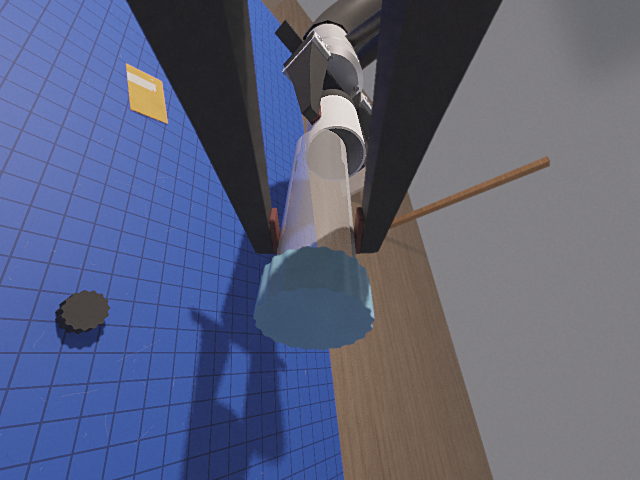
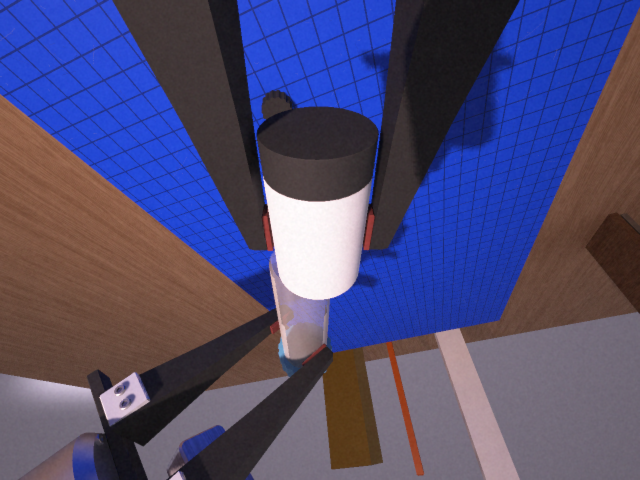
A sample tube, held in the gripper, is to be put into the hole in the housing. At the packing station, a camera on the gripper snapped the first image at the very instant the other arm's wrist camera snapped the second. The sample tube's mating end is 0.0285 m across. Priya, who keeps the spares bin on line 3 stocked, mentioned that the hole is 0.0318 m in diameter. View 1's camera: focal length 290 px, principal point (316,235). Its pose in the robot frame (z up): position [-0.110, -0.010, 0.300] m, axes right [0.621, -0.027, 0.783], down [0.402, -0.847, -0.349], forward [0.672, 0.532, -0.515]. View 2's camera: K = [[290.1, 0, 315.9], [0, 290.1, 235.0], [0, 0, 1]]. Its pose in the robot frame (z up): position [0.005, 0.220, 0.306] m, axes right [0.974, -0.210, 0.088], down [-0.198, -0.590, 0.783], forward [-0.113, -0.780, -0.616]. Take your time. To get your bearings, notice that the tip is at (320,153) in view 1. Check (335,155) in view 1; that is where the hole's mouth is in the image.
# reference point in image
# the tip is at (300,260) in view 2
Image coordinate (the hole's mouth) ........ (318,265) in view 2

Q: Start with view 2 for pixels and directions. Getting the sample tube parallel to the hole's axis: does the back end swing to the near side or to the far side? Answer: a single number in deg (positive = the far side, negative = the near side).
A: -1.2

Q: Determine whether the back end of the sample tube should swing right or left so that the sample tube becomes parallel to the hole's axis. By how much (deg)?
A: Right, 0.9 deg

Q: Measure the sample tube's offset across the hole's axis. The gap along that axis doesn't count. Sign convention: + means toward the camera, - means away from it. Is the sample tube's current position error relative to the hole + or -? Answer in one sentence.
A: The error is -.

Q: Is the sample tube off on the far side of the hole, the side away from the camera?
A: Yes

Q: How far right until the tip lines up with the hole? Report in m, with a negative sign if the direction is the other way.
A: 0.0076

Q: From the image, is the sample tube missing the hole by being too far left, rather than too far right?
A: Yes
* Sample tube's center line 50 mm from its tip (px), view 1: (318,209)
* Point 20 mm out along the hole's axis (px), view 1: (337,174)
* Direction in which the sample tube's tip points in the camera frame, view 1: [0.03, -0.69, 0.72]
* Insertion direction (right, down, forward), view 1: [0.00, -0.69, 0.72]
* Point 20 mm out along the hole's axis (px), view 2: (318,292)
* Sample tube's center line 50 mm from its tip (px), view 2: (303,316)
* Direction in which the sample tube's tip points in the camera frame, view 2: [0.01, -0.70, -0.71]
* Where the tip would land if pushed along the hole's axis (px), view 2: (300,257)
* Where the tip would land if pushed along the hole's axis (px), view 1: (320,151)
